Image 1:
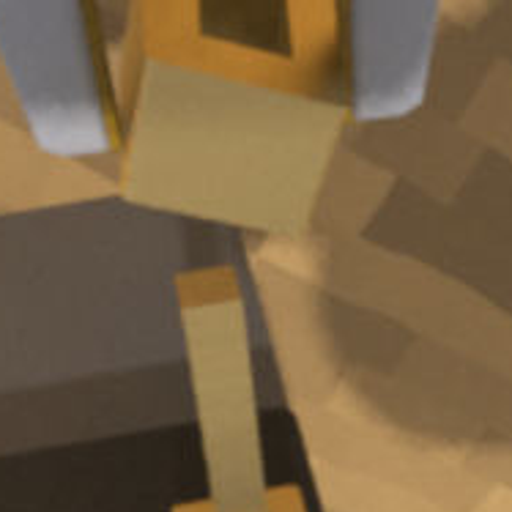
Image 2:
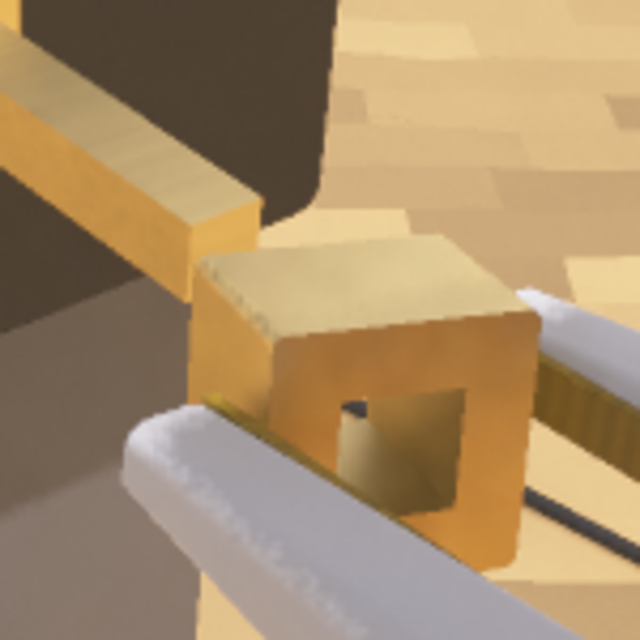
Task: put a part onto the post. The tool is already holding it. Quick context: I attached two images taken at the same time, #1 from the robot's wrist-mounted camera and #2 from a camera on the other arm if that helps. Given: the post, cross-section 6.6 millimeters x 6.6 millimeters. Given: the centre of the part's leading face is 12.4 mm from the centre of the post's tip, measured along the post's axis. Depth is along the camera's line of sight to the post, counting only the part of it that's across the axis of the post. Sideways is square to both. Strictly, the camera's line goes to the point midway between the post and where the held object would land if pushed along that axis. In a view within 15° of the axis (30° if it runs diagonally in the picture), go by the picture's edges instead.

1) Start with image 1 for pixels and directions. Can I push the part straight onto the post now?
No. Swing the part's tail end 19.4 degrees left and 10.4 degrees away from the camera, pivoting on its leading end. Turn it 5.3 degrees counterclockwise, as seen from its tail end. Move the part 2.1 mm left and 2.2 mm toward the camera. Then push it straight on.

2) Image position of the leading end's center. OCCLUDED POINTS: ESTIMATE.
(210, 156)

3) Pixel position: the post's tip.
(207, 287)

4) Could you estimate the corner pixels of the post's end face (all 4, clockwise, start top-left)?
(174, 274), (232, 264), (242, 299), (182, 309)

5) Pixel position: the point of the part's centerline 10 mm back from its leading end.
(234, 58)

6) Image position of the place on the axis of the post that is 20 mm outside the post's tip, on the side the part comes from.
(179, 88)

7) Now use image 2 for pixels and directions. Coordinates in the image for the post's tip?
(224, 250)

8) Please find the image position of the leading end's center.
(313, 368)

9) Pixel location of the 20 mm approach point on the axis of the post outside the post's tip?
(417, 386)

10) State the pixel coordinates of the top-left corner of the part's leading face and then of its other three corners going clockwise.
(192, 254), (446, 230), (424, 473), (179, 506)

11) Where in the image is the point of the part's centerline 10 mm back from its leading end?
(374, 430)

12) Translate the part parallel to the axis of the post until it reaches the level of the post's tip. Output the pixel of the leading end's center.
(197, 284)

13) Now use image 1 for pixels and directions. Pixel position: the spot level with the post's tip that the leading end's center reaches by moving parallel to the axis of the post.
(225, 272)
